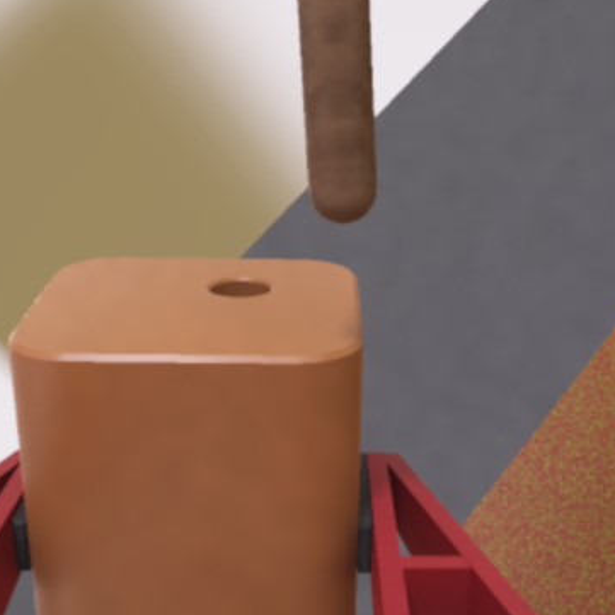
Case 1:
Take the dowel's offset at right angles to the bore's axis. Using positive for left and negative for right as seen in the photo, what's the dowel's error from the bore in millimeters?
-9.4 mm

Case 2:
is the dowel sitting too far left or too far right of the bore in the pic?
too far right

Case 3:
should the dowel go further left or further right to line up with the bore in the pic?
further left

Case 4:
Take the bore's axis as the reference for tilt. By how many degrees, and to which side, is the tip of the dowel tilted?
4° to the right

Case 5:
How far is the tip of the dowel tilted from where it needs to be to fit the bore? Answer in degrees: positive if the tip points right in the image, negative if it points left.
+4°

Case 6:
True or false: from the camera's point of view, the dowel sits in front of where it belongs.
True

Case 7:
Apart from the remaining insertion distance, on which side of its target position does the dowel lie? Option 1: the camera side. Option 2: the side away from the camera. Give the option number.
1
